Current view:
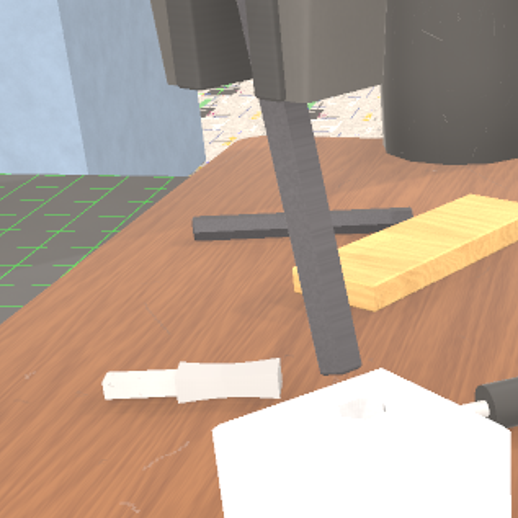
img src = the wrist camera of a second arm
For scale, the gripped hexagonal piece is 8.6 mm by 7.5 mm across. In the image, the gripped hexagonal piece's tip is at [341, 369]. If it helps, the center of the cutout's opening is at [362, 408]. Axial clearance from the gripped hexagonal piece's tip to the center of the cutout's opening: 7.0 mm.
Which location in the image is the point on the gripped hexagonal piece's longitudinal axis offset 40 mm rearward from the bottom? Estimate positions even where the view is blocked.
[291, 141]

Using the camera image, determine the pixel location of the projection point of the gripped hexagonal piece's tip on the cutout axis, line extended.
[359, 372]

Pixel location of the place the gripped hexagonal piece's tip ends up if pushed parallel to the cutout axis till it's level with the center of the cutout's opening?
[343, 404]

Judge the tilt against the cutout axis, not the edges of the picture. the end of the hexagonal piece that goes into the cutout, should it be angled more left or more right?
left

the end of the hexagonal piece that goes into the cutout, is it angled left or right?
right

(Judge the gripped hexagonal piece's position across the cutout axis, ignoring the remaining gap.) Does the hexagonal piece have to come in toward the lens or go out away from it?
in

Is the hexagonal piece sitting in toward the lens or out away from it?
out

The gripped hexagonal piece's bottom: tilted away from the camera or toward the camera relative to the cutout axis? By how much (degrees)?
Toward, 8°

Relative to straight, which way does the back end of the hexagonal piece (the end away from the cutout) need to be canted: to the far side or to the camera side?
Camera side

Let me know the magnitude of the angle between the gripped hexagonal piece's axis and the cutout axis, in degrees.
11°
